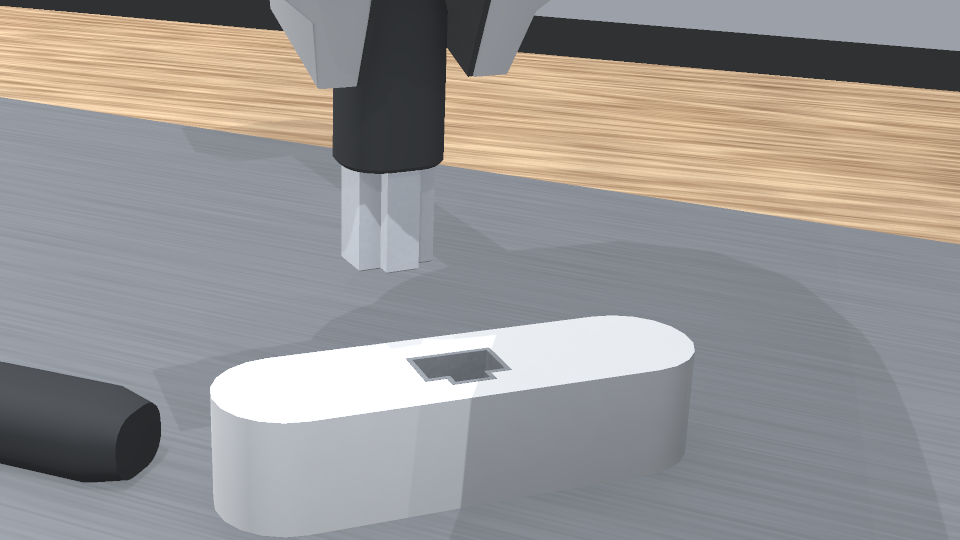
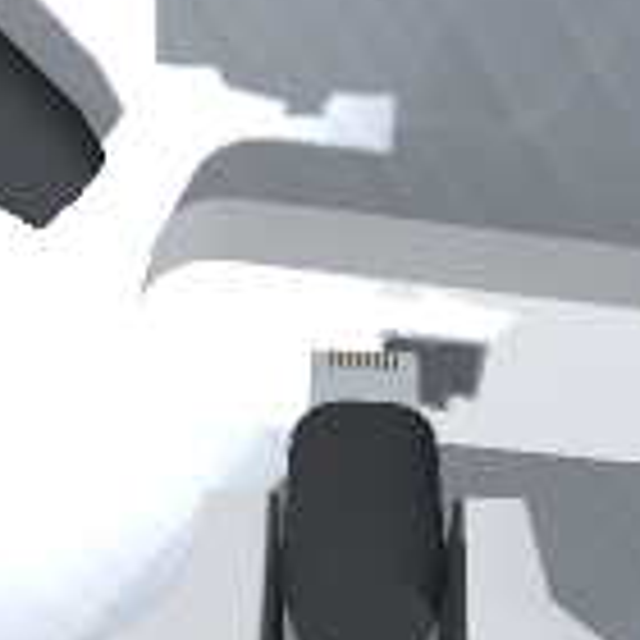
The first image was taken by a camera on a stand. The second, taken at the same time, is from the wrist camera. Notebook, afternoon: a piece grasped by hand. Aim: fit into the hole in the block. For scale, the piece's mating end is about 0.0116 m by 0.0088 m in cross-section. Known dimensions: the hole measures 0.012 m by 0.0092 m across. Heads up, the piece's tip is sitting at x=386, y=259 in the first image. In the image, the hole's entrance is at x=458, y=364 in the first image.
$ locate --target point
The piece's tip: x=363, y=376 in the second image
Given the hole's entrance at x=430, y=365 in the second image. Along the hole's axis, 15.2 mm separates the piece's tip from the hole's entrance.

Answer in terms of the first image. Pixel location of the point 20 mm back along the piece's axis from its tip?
x=388, y=126

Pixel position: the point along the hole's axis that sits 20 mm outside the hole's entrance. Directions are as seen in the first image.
x=462, y=236

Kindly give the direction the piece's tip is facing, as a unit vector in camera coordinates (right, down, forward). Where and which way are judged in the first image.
[-0.04, 0.94, 0.35]

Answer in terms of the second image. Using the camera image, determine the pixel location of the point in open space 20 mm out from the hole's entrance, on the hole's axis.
x=436, y=456

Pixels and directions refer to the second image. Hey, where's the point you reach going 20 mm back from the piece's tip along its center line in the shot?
x=363, y=479

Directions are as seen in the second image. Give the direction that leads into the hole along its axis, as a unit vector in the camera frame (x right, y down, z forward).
[-0.03, -0.67, 0.74]

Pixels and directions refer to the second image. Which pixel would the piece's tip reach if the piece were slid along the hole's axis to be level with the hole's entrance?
x=363, y=310

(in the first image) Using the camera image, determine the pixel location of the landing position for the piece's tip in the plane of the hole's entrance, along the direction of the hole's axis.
x=385, y=355

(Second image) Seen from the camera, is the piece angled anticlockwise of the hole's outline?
Yes

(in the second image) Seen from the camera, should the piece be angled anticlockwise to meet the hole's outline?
No

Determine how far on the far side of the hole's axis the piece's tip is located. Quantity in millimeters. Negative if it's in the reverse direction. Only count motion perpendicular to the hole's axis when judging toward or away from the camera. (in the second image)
-8

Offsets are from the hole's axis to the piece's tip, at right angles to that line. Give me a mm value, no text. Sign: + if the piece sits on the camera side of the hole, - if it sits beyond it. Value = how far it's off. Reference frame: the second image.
8

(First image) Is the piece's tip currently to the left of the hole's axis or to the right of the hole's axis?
left
